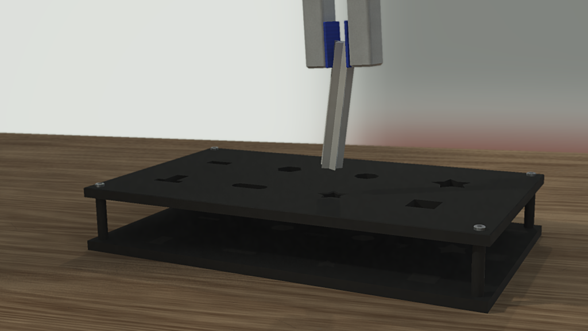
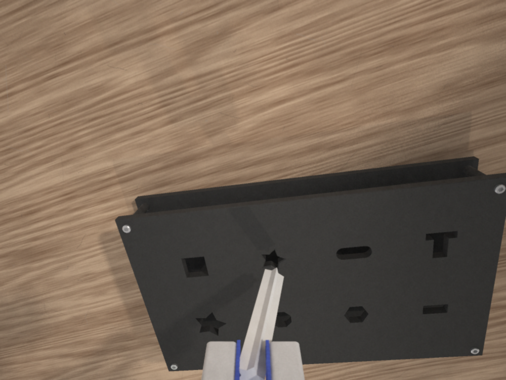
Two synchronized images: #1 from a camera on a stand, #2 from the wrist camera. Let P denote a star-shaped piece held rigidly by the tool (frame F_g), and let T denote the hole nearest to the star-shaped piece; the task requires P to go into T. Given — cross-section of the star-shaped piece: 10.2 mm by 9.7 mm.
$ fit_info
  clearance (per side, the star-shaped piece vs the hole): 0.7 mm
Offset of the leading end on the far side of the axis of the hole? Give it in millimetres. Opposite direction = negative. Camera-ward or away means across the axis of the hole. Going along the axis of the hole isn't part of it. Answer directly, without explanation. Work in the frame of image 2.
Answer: -0.2
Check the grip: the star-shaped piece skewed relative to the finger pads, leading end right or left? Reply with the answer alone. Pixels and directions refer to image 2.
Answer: Right
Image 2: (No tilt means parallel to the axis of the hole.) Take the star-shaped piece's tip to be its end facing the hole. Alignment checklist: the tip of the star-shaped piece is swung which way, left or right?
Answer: right
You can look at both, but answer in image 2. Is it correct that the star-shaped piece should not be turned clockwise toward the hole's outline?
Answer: Yes
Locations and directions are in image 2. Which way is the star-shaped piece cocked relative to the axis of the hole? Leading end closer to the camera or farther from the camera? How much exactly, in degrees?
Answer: Farther, 1 deg
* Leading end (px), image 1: (330, 166)
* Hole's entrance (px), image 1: (332, 194)
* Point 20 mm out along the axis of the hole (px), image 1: (332, 151)
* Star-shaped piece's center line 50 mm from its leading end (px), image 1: (343, 58)
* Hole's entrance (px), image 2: (272, 260)
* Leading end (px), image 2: (273, 275)
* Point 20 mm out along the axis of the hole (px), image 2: (272, 284)
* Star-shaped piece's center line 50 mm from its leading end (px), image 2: (253, 359)
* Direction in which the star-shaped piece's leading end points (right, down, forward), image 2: [0.20, -0.37, 0.91]
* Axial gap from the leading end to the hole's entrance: 13.0 mm
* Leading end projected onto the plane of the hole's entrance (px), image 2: (273, 260)
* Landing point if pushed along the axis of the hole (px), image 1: (330, 194)
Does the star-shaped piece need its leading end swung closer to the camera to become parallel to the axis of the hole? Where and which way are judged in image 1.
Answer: Yes
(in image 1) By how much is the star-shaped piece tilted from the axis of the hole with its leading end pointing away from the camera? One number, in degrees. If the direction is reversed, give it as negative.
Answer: 5
